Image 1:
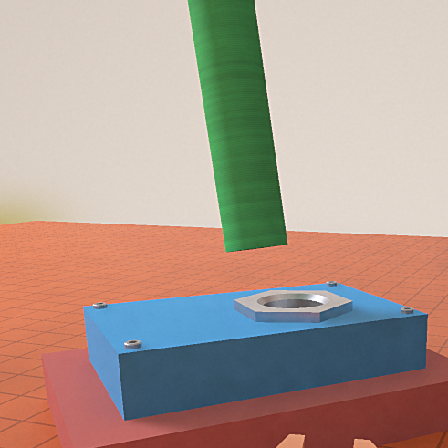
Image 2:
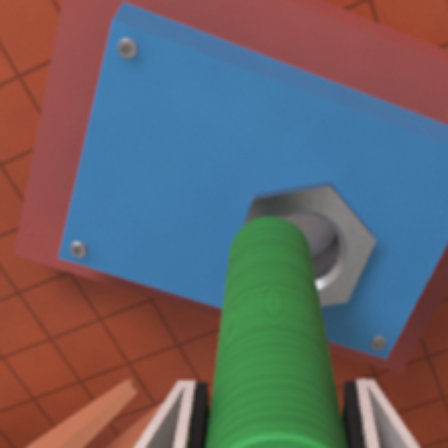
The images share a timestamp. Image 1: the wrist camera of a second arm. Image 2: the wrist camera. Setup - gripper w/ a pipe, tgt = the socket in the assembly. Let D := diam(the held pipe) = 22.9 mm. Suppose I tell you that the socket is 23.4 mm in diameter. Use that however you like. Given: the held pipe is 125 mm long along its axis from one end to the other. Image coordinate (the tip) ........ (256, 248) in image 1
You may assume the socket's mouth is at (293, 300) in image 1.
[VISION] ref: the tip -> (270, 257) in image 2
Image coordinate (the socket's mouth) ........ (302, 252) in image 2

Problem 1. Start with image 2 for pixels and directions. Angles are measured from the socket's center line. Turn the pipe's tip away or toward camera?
toward
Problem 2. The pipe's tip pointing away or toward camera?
away
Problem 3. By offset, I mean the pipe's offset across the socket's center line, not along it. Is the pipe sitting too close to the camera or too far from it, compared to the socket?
Too close
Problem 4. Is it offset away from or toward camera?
Toward
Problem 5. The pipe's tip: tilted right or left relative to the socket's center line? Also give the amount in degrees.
left, 1°
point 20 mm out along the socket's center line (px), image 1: (292, 247)
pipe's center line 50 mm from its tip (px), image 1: (236, 107)
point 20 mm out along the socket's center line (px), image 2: (304, 284)
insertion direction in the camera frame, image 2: [-0.01, -0.60, 0.80]
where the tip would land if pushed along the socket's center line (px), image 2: (270, 226)
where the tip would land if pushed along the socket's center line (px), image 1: (258, 301)
